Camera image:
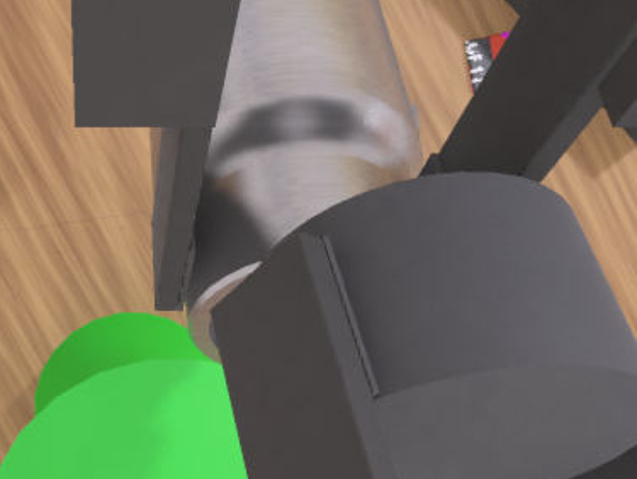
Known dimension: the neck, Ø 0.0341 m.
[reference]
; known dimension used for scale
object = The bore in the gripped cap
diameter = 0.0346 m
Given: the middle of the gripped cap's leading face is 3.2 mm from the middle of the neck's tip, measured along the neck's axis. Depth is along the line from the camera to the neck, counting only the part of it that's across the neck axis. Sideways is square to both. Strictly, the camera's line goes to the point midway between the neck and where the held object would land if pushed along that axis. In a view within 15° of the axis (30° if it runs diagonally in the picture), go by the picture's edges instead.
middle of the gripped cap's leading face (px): (404, 277)
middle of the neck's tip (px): (307, 323)
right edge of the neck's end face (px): (428, 301)
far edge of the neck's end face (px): (322, 373)
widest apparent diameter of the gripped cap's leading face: 339 px
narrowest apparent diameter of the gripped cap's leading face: 167 px
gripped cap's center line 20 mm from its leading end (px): (451, 425)
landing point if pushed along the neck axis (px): (399, 257)
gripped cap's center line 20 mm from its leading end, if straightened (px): (441, 427)

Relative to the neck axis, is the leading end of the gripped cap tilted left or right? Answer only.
left

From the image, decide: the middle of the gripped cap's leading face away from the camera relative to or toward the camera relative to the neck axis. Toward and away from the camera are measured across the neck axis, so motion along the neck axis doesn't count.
toward
